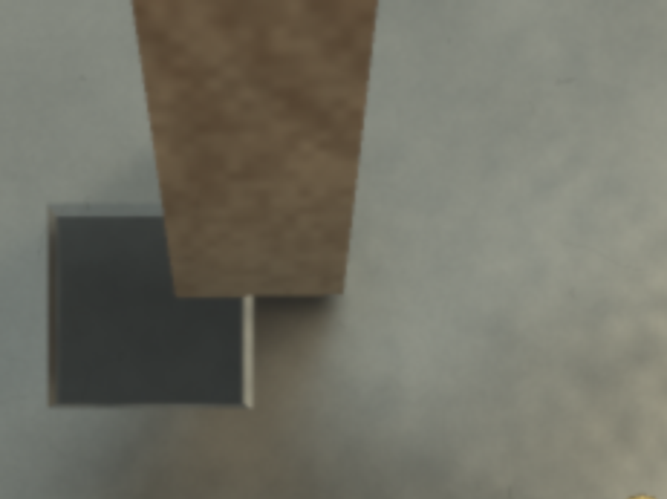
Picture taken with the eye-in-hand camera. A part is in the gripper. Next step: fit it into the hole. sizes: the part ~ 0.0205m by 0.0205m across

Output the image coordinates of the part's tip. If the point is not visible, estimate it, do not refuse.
(259, 214)
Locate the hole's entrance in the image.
(149, 306)
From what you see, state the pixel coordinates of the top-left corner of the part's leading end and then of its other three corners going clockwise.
(176, 135), (342, 132), (343, 294), (175, 297)
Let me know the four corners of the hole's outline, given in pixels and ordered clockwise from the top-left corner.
(55, 211), (244, 211), (244, 400), (55, 400)
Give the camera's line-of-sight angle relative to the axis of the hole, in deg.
26°
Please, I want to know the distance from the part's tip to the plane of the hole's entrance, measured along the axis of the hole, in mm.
1.0 mm
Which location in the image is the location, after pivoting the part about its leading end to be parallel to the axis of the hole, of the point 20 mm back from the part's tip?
(264, 107)
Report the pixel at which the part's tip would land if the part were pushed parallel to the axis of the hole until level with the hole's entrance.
(259, 219)
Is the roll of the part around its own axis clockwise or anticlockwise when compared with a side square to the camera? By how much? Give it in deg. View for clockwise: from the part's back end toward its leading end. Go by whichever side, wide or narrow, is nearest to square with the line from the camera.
Clockwise, 1°
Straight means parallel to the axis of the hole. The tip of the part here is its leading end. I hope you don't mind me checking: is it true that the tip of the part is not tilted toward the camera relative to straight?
No
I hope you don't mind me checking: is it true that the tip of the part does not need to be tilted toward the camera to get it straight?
Yes
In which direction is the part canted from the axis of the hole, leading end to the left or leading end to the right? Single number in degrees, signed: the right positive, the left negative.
2
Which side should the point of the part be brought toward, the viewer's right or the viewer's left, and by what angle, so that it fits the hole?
The viewer's left, 2°
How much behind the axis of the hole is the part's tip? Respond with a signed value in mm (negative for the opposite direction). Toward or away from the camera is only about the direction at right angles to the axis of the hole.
10.2
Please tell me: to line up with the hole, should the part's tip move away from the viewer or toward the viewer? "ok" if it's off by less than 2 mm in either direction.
Toward
